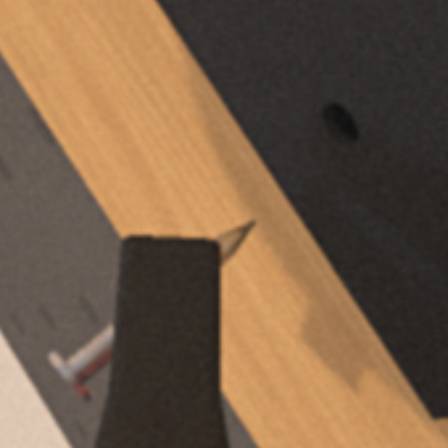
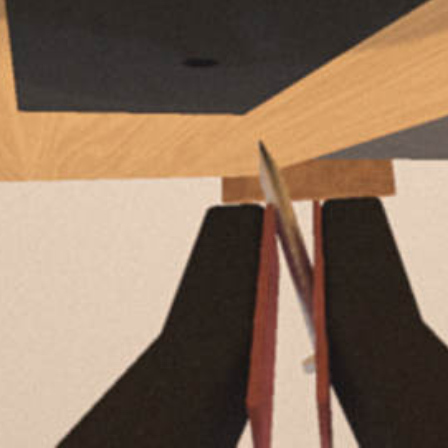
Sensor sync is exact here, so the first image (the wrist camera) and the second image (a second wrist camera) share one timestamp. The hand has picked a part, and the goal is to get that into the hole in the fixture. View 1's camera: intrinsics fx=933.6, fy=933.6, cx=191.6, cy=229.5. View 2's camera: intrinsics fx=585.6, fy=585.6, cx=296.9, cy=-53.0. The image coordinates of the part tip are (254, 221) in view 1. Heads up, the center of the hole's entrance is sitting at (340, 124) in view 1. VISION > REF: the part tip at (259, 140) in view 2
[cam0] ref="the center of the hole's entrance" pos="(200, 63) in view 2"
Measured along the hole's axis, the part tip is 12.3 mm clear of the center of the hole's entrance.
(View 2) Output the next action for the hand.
Swing the part's tail end 17° left and 2° away from the camera, pivoting on its tip. Shift the part 8.9 mm left and 1.6 mm away from the camera. Then push it straight in.
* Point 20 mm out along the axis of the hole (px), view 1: (210, 206)
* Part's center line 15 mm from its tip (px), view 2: (293, 246)
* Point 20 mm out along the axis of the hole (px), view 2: (198, 200)
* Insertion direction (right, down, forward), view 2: [-0.05, -0.90, 0.43]
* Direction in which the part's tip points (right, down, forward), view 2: [-0.34, -0.84, 0.42]
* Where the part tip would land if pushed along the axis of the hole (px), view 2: (257, 59)
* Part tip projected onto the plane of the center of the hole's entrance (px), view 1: (327, 173)

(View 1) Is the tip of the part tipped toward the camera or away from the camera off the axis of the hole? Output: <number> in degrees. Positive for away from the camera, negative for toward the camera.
-15

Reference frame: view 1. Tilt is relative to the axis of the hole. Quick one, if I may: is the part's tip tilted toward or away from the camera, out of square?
Toward
